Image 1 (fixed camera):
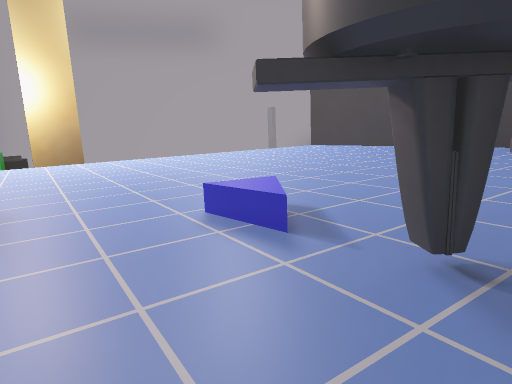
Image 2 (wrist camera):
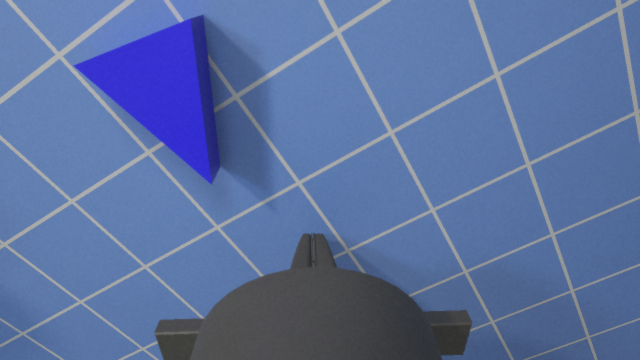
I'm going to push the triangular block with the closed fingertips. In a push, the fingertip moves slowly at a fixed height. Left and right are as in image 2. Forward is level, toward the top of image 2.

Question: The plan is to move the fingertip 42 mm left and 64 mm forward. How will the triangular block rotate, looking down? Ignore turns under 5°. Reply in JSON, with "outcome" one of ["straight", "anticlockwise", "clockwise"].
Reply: {"outcome": "clockwise"}

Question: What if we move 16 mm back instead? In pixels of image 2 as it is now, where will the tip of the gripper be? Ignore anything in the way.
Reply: [313, 269]
